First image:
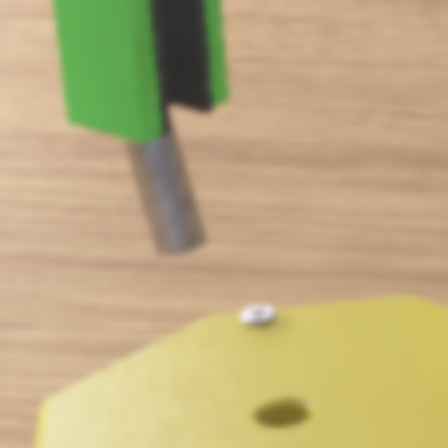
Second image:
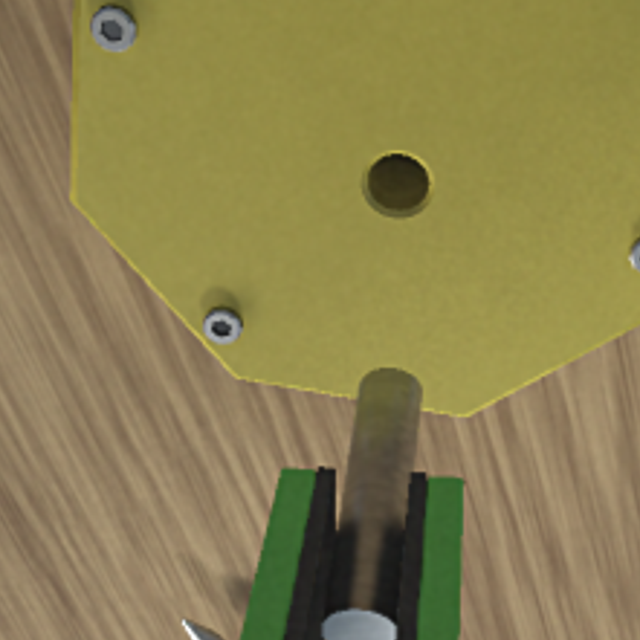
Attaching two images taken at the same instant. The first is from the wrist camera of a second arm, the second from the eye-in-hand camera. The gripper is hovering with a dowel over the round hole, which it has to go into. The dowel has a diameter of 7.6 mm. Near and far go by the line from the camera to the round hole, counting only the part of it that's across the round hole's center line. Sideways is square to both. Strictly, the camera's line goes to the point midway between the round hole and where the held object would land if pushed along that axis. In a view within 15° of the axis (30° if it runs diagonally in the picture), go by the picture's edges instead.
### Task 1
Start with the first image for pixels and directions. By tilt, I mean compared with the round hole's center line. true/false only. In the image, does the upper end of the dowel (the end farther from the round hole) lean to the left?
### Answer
true
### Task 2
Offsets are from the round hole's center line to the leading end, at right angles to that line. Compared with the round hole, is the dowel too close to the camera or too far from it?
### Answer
Too far
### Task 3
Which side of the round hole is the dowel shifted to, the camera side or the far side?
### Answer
The far side, 7.9 mm.
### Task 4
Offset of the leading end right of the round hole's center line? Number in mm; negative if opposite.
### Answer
-11.1
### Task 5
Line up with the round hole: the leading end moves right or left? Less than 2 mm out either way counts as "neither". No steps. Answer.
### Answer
right
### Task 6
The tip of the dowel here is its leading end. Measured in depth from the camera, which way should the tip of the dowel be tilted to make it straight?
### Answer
Away from the camera
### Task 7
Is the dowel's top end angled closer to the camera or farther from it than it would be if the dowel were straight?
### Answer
It's angled farther from the camera.
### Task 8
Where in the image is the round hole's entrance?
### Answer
(284,412)
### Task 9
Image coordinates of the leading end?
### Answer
(182,246)
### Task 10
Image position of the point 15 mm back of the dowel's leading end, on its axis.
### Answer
(154,152)
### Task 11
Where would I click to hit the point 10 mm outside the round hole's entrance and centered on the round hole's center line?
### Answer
(276,355)
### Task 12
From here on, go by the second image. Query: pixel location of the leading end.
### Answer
(390,391)
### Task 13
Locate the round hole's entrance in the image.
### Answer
(397,185)
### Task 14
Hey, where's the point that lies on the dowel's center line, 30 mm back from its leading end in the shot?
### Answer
(364,600)
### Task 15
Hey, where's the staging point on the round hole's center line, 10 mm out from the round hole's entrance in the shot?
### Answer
(392,221)
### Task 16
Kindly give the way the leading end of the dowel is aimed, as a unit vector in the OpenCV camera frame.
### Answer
[0.05, -0.71, 0.70]
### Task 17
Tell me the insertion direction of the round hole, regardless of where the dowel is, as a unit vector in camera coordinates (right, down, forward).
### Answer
[0.03, -0.58, 0.82]
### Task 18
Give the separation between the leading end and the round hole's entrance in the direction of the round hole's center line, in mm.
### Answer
26.5 mm
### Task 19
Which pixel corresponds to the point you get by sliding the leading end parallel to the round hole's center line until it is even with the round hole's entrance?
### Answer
(404,278)
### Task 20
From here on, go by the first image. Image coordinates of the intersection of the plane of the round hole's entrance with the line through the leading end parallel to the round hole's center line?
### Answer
(205,398)
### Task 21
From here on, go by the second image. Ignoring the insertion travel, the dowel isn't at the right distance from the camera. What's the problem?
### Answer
It's too far from the camera.
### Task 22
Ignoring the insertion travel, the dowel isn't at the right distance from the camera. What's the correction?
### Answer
Bring it closer to the camera.
